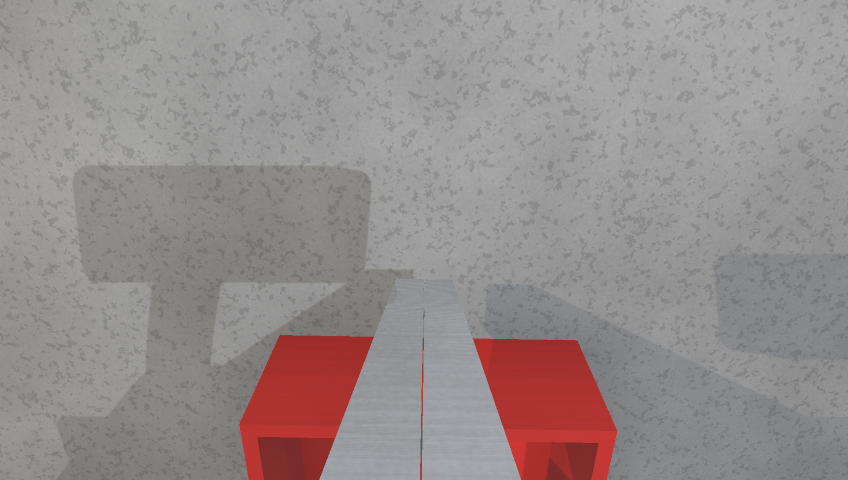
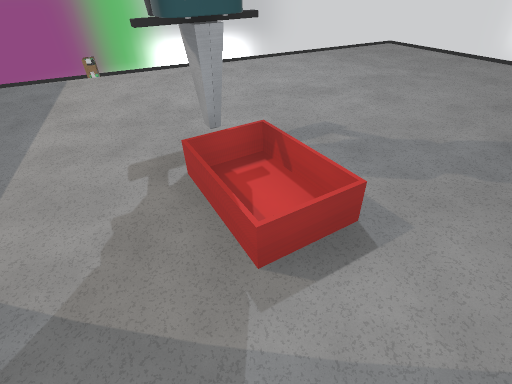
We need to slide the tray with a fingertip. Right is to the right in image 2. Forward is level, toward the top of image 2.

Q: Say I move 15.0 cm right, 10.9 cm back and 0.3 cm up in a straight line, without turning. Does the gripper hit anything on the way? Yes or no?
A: Yes
